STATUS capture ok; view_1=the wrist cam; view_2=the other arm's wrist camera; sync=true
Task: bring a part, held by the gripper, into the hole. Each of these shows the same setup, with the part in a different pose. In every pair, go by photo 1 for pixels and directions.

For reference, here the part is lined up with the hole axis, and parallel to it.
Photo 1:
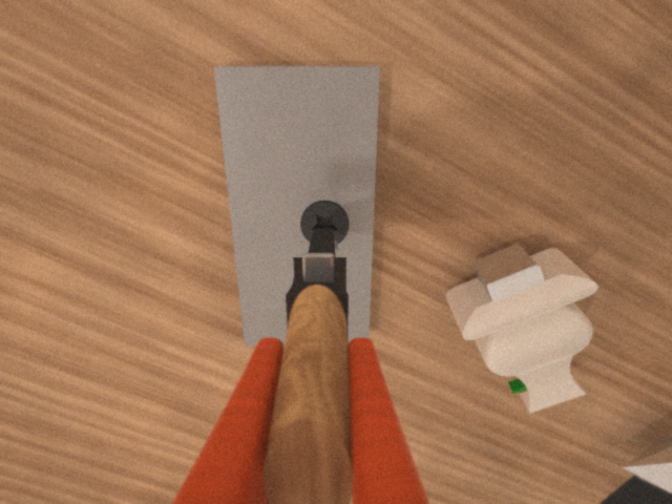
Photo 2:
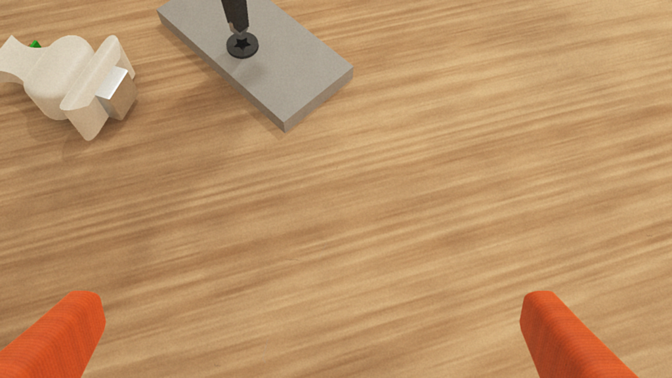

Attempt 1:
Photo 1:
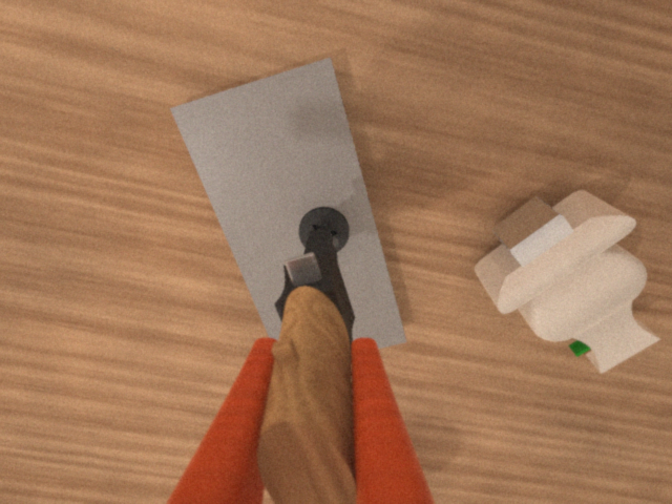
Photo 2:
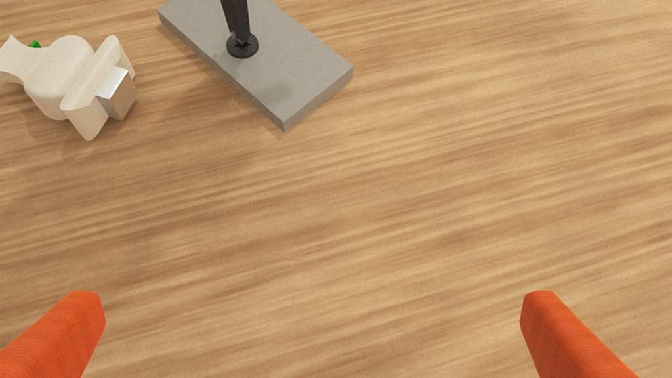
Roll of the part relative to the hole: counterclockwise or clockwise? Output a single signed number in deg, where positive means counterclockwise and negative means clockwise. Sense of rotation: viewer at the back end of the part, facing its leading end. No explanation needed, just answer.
0

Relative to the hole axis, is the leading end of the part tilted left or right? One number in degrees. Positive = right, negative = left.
0

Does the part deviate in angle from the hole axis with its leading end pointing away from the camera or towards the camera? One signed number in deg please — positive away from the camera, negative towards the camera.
0

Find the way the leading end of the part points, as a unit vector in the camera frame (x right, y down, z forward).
[0.00, -0.43, 0.90]

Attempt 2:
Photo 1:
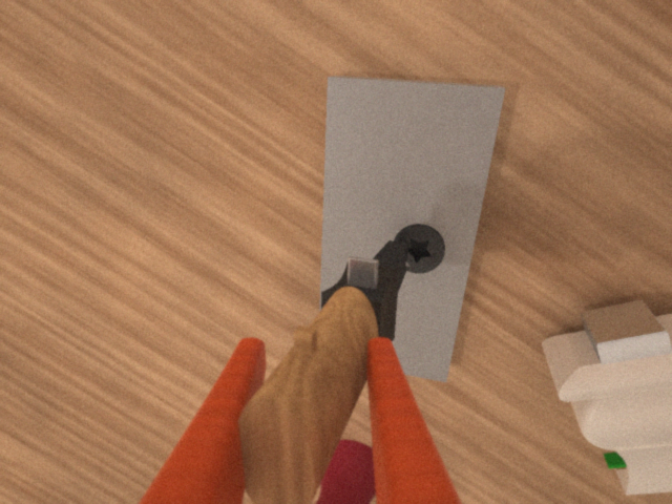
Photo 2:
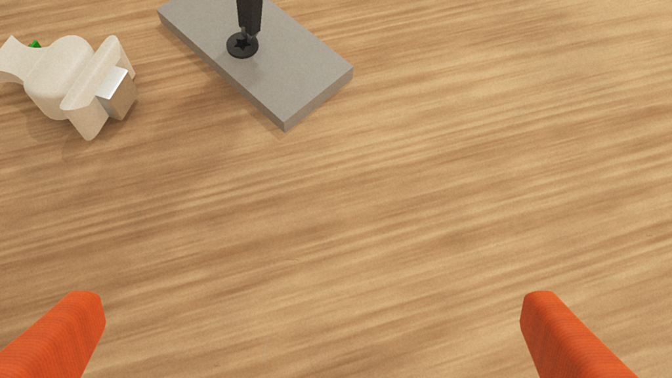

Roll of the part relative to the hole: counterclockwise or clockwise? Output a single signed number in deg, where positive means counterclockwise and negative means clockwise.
3

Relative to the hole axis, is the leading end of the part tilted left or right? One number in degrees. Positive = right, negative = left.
7

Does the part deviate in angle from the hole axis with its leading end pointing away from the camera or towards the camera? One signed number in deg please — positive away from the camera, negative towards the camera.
2

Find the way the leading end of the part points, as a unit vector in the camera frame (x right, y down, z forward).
[0.34, -0.35, 0.87]

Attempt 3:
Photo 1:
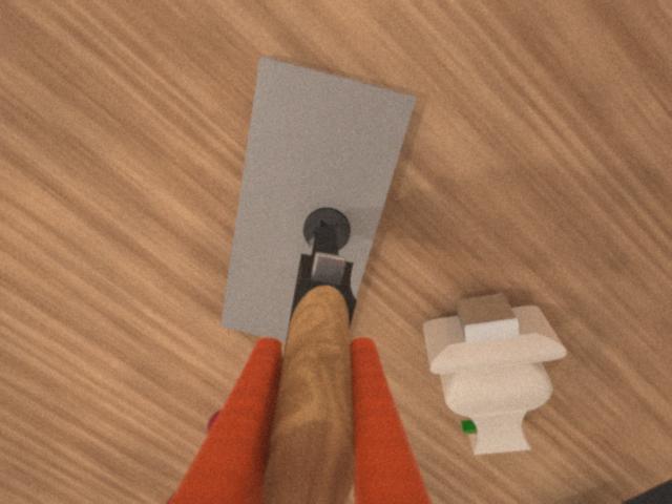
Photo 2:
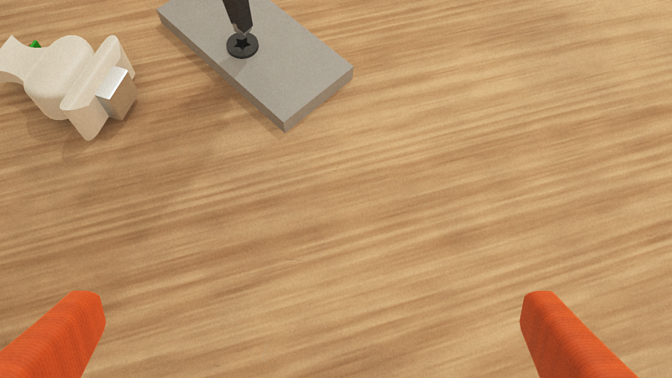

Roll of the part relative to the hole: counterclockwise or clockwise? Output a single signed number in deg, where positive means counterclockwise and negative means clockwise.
2

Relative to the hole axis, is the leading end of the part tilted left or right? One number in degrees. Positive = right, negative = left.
-4

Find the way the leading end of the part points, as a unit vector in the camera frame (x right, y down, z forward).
[0.00, -0.43, 0.90]

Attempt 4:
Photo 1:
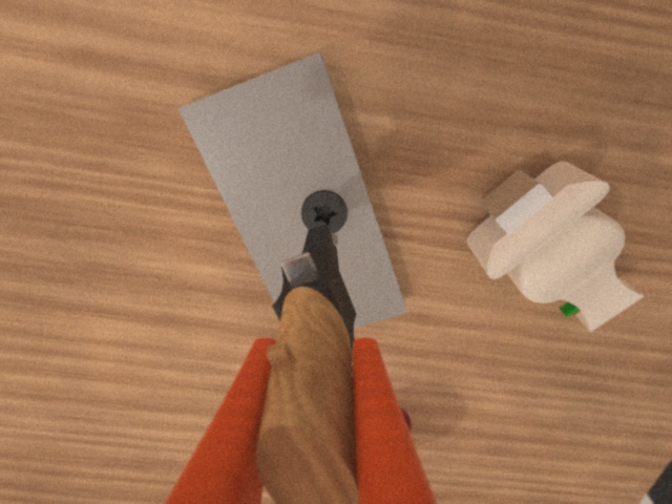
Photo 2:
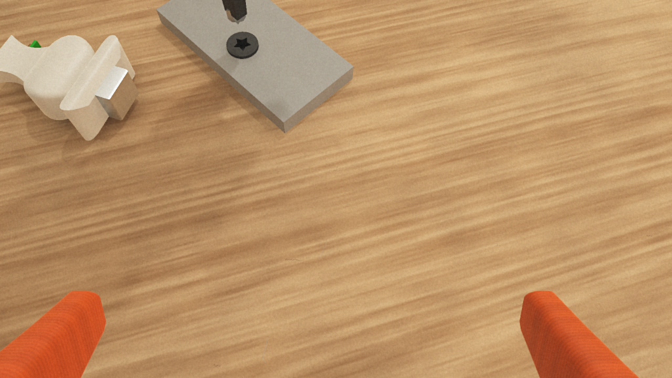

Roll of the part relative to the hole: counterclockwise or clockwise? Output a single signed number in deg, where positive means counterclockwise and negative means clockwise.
0

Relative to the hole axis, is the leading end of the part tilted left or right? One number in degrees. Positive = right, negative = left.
0

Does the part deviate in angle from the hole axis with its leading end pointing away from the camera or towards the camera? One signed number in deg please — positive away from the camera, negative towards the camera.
0

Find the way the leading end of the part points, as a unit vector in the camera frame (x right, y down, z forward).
[-0.01, -0.44, 0.90]

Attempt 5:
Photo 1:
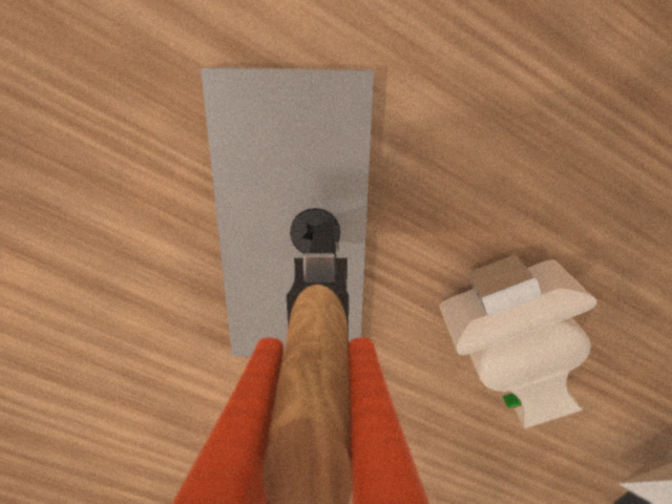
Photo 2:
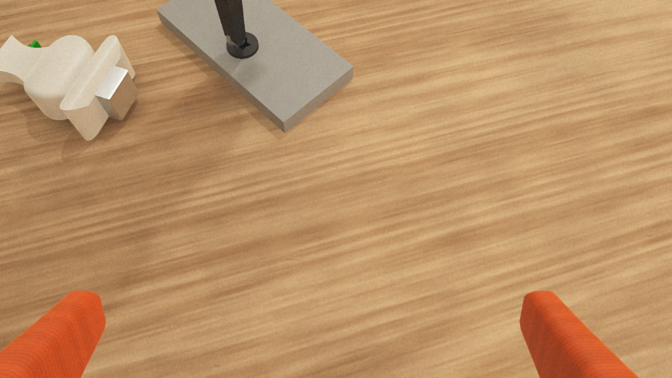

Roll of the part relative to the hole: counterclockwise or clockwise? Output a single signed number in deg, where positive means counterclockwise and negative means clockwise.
1

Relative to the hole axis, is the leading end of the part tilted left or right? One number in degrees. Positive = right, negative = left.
0

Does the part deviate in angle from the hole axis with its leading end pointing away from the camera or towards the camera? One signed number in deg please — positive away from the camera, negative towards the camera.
0

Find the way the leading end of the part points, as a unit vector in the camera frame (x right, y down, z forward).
[0.01, -0.42, 0.91]
